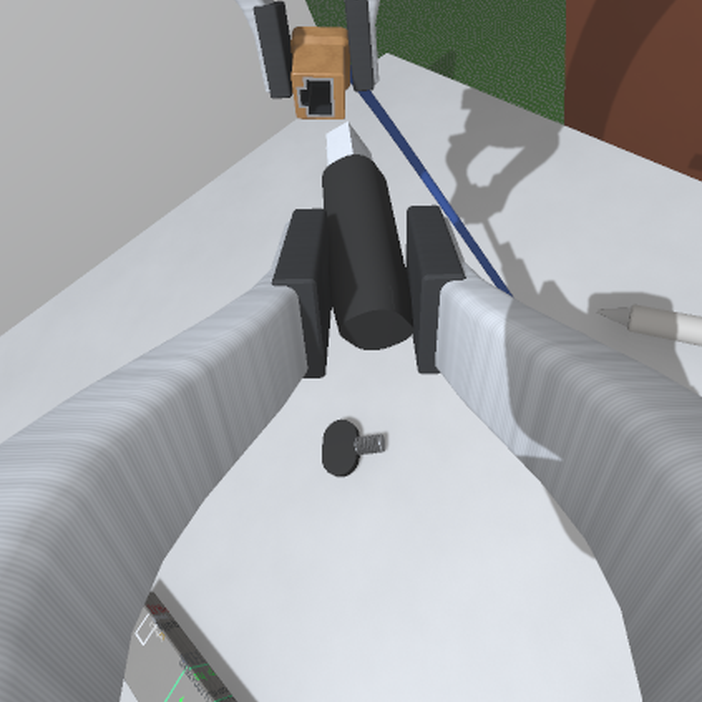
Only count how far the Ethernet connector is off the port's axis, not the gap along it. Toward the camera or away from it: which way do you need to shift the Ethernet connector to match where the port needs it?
Away
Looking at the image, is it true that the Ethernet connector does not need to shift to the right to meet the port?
Yes
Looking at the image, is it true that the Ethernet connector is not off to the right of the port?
No
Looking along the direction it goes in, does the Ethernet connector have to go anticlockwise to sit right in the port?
No
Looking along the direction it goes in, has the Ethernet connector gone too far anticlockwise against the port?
Yes
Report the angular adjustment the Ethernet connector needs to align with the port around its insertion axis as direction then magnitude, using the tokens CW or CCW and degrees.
CW 32
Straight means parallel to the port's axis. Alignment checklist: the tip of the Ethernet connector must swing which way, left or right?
right
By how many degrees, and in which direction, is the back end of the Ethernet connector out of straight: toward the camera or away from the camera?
5°, toward the camera
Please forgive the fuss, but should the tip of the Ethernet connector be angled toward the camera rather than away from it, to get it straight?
Yes
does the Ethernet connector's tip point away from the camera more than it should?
yes
